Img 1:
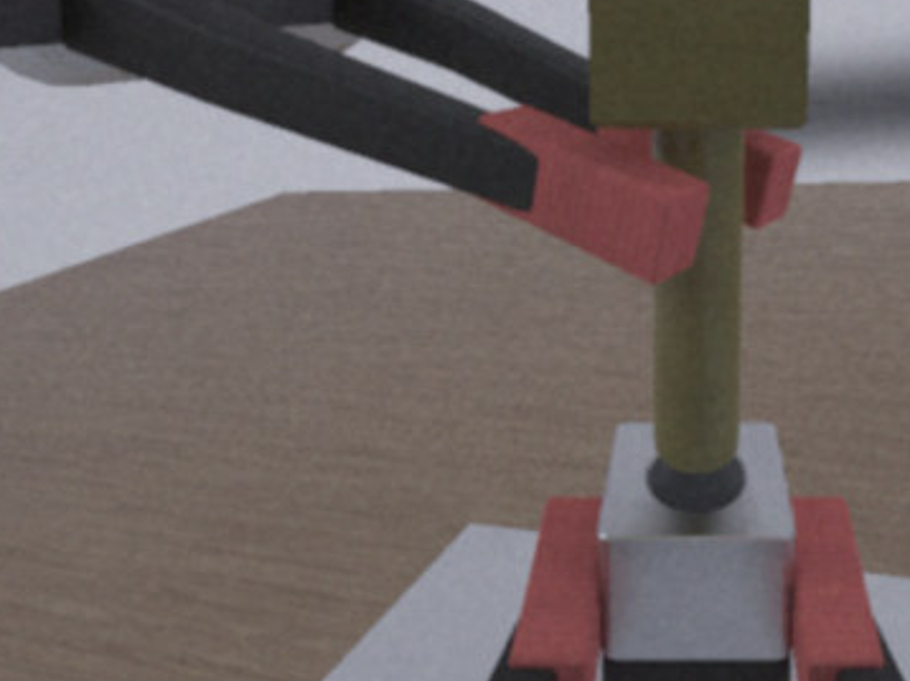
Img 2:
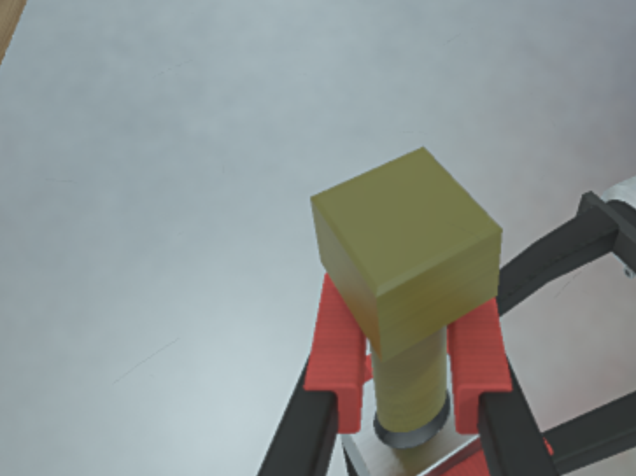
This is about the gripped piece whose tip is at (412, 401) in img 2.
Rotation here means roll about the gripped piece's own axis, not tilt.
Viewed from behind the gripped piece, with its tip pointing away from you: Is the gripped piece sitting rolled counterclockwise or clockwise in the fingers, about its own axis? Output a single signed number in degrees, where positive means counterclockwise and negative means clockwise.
32
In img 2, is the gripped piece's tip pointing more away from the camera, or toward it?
away
